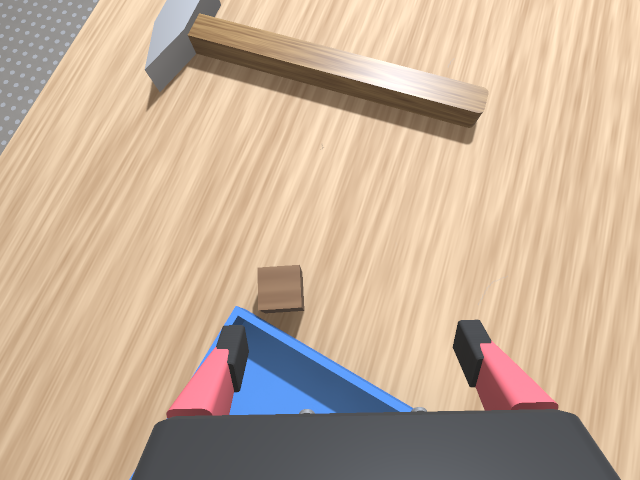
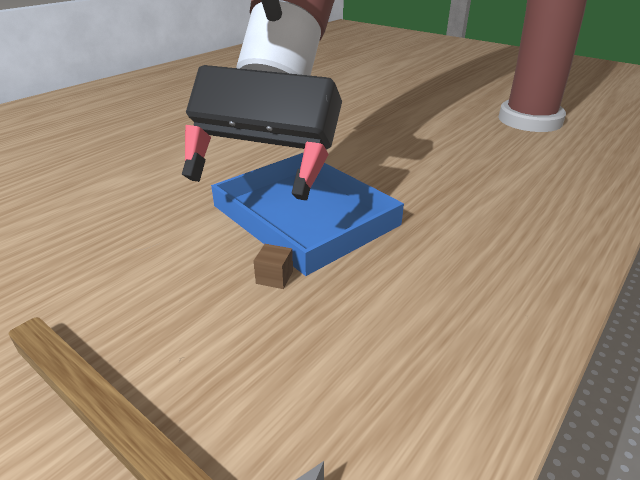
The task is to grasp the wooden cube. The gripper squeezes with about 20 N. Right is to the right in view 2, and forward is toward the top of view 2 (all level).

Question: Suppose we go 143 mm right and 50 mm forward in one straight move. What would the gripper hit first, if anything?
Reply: Nothing
